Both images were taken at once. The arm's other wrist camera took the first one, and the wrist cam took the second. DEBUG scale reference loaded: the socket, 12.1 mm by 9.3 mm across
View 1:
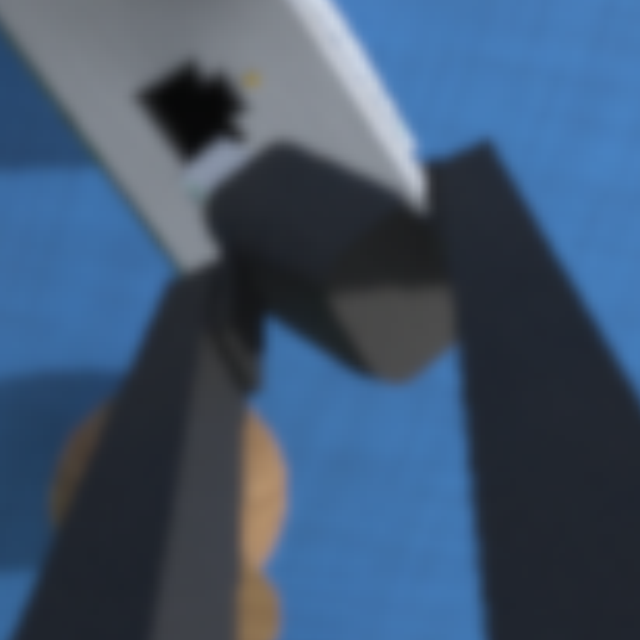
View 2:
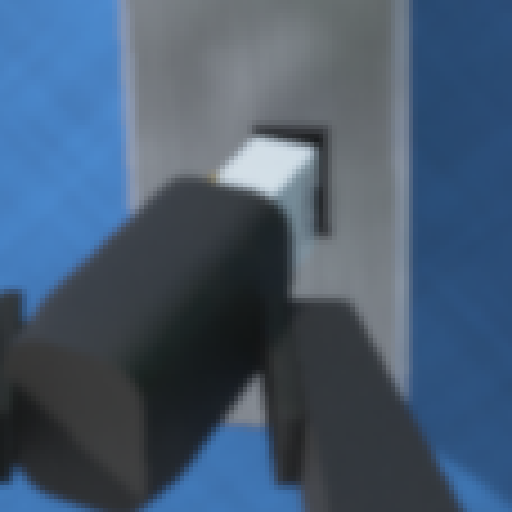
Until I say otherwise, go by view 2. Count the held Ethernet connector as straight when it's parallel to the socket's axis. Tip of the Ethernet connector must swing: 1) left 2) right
1
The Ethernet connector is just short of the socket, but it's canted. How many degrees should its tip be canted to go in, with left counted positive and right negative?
+18°
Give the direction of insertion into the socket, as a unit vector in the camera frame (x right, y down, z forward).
[0.17, -0.26, 0.95]
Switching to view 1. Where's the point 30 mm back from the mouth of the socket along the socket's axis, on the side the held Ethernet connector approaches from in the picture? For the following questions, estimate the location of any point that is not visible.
(234, 246)
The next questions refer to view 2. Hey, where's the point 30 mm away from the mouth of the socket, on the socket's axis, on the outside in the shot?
(274, 294)
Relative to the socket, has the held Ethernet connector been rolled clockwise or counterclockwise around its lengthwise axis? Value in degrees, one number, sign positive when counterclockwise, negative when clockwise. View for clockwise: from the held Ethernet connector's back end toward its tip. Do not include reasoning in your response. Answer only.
-3
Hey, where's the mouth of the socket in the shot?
(291, 182)
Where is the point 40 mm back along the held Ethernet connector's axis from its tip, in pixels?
(99, 402)
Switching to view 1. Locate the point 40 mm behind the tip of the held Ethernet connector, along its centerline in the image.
(382, 285)
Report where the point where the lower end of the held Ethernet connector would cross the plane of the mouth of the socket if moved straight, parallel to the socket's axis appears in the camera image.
(206, 142)
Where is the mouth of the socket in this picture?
(191, 117)
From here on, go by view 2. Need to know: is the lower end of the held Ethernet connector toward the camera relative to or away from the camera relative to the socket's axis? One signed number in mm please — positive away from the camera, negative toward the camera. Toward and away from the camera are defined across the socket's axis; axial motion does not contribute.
-4.0
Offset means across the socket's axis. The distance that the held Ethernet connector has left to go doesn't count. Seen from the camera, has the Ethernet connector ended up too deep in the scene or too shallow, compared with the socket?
Too shallow
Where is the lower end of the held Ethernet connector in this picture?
(286, 191)
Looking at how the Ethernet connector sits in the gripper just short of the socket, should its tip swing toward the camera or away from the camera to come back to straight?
Its tip should swing 10° away from the camera.
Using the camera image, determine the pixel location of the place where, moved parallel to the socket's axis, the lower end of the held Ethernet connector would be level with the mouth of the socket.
(293, 149)
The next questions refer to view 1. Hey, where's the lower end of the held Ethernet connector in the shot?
(224, 196)
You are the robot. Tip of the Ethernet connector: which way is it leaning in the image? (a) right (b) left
b
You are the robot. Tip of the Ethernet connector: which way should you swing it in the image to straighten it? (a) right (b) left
a
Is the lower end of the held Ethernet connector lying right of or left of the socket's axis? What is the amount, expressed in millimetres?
right, 0.8 mm
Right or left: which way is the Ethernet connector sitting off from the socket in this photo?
right
